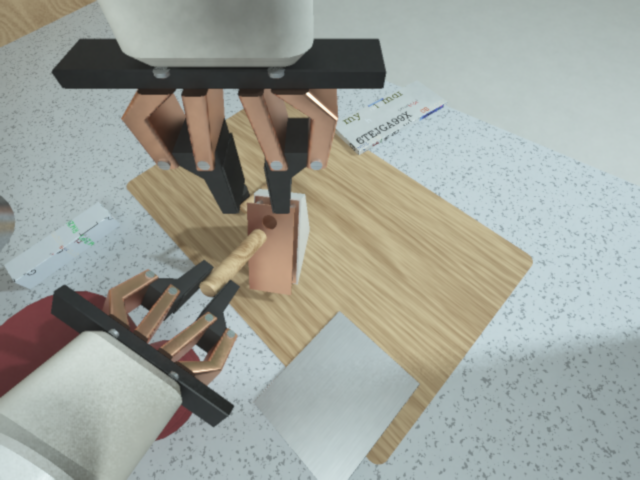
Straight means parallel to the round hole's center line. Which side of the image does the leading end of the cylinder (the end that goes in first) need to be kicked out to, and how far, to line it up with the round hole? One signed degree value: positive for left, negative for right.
8°
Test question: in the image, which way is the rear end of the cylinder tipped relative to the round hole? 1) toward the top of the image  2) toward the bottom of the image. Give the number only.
2
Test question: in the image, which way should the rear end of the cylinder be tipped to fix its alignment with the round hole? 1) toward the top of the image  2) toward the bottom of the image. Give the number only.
1
